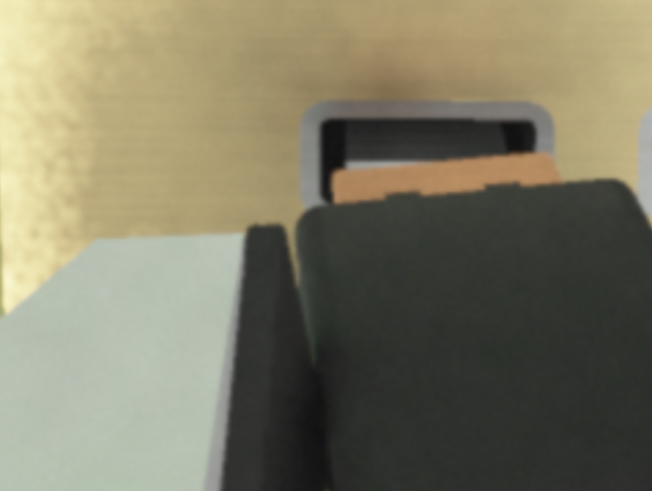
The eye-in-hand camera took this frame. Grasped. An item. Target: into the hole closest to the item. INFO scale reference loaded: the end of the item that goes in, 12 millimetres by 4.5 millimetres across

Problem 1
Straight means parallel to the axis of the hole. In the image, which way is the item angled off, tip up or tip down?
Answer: Tip up

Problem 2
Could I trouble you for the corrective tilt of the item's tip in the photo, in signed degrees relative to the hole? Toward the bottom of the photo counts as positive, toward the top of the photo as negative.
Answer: +4°

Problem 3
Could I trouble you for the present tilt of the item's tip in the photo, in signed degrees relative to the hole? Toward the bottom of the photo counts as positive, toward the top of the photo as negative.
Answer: -4°

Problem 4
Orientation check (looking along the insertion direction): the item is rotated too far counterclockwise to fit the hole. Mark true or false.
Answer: True

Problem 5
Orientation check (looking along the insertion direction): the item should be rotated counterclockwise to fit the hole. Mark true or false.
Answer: False

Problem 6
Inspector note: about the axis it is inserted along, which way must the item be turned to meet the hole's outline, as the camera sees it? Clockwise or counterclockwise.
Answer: clockwise

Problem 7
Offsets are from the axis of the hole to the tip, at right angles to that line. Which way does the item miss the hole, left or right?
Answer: right

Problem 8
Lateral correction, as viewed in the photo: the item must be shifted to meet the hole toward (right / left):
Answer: Left

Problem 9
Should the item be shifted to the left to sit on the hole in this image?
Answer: Yes

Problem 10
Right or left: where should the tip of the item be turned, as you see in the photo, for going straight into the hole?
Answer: right

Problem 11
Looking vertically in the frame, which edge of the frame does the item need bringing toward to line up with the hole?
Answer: The bottom edge

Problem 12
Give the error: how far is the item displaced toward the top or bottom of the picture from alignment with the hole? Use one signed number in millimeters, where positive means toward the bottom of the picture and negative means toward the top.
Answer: -0.7 mm
